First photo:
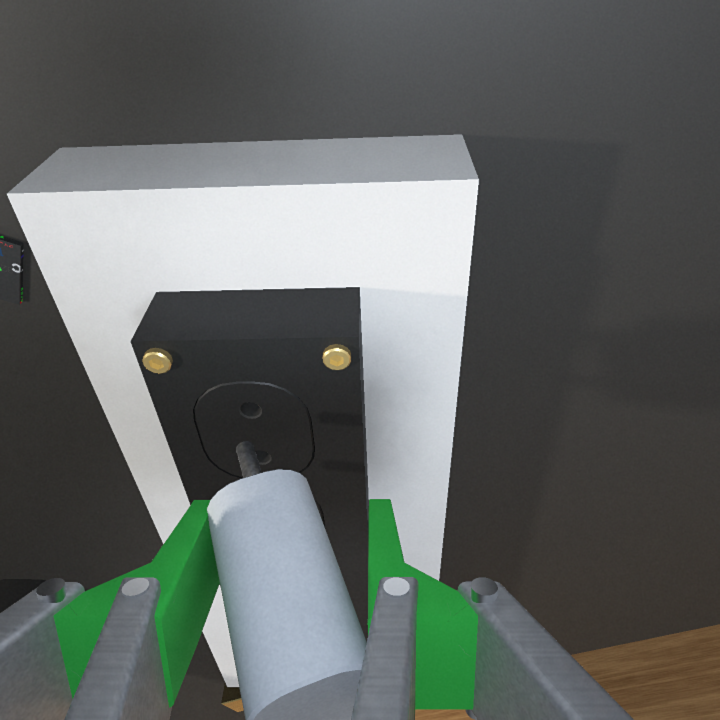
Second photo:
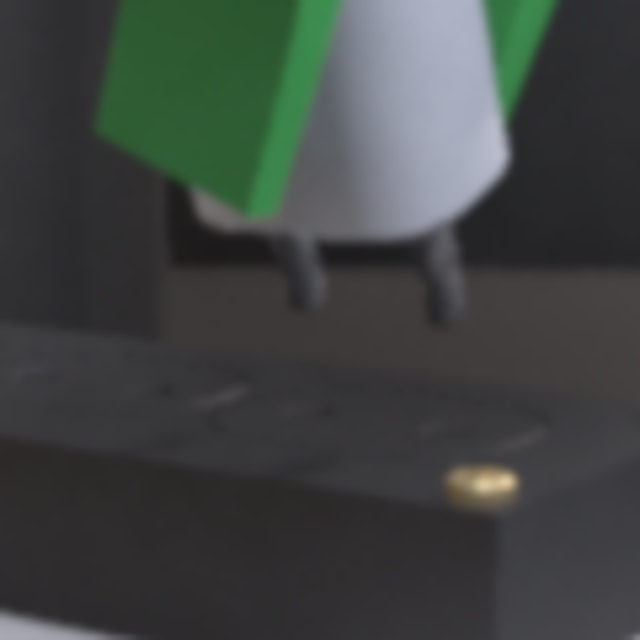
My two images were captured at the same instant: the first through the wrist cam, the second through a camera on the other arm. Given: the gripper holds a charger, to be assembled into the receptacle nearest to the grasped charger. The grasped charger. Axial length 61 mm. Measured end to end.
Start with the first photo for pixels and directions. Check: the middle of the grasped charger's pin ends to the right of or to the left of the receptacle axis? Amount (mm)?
0 mm
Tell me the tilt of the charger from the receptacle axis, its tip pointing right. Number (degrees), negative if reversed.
-20
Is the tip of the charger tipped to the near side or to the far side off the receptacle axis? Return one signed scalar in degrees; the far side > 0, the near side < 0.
6
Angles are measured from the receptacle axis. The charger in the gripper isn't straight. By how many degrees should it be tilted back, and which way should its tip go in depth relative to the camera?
6°, tip toward the camera
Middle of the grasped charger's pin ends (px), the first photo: (250, 470)
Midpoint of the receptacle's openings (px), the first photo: (255, 434)
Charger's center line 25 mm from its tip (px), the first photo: (272, 551)
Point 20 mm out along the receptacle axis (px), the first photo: (243, 494)
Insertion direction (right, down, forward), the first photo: [0.01, -0.63, 0.77]
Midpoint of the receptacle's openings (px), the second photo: (377, 420)
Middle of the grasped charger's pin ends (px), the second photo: (376, 313)
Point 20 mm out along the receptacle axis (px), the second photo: (379, 244)
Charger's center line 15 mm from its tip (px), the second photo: (351, 191)
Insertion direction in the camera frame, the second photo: [0.02, 0.92, 0.39]
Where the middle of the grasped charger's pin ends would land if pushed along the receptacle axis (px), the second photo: (375, 421)
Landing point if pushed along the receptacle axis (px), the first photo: (257, 435)
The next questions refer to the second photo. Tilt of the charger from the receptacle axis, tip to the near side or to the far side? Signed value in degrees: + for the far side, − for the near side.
18
